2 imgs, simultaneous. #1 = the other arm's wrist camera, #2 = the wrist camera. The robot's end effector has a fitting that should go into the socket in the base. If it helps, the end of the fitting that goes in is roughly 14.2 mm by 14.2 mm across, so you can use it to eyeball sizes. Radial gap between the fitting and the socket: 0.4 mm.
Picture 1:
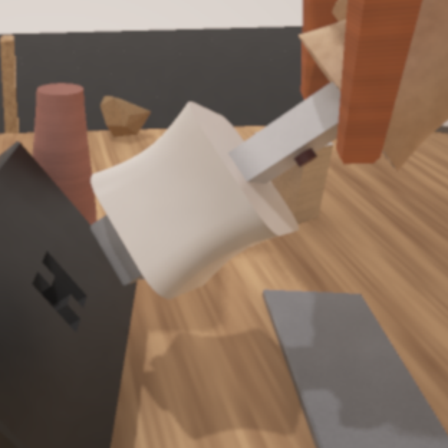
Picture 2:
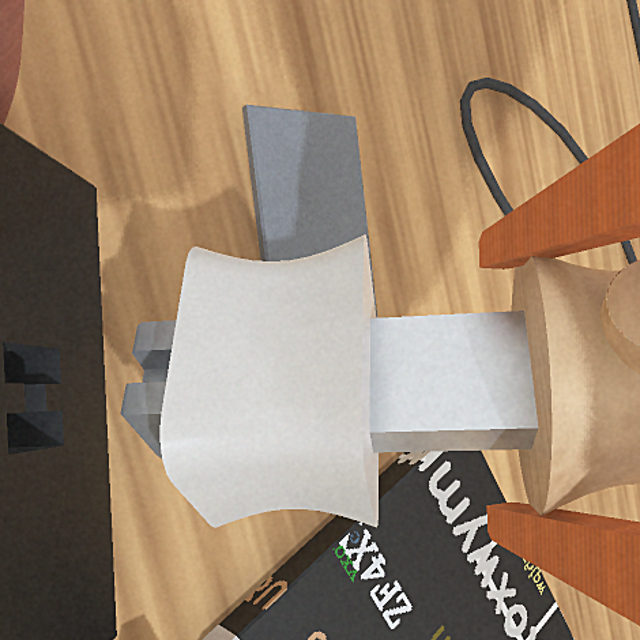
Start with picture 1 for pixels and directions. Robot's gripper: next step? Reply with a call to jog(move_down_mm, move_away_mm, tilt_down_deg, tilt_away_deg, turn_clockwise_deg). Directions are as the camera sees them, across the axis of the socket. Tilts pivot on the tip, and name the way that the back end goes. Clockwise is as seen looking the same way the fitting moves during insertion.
jog(0.0, -0.1, 1, 1, -29)
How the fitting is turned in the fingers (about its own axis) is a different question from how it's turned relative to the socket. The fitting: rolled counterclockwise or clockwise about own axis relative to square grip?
Clockwise
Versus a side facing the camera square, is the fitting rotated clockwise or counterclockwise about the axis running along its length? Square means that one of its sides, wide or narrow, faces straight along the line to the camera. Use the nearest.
Clockwise
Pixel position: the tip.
[119, 253]
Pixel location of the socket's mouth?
[61, 290]
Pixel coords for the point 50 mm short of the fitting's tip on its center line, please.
[338, 109]
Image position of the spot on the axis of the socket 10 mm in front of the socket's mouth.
[94, 269]
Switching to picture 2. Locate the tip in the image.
[147, 393]
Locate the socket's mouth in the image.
[35, 397]
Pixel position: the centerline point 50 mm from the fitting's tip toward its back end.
[513, 379]
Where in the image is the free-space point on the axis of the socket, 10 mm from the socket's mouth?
[101, 395]
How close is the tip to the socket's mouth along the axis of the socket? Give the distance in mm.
16.9 mm
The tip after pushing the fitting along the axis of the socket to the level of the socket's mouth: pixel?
[35, 397]
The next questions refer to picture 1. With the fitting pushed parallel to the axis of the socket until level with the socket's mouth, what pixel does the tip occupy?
[61, 290]
